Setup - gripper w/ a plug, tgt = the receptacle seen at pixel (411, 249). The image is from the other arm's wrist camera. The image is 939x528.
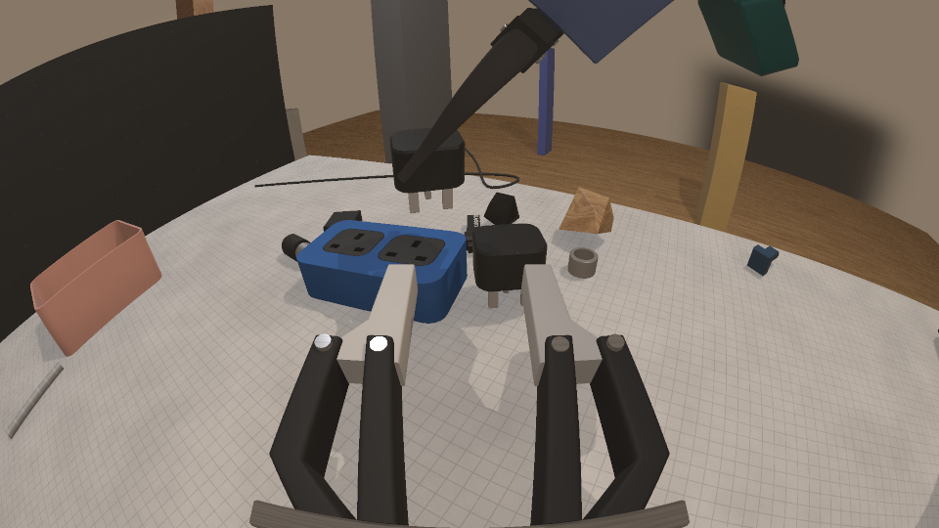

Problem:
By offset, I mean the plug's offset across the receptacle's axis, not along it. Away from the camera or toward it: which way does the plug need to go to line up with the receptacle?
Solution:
toward
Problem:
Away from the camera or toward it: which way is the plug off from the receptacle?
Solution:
away
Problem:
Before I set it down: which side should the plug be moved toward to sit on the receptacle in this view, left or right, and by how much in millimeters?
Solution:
Left, 15 millimeters
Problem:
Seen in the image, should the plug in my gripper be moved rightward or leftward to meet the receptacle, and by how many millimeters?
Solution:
Leftward, 15 mm
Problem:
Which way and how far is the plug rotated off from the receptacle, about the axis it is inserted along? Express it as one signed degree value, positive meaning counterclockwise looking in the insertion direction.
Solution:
+30°
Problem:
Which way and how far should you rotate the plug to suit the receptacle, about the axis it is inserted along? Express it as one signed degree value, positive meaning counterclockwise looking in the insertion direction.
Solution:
-30°
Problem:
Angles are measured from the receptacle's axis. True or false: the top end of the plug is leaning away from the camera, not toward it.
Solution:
False
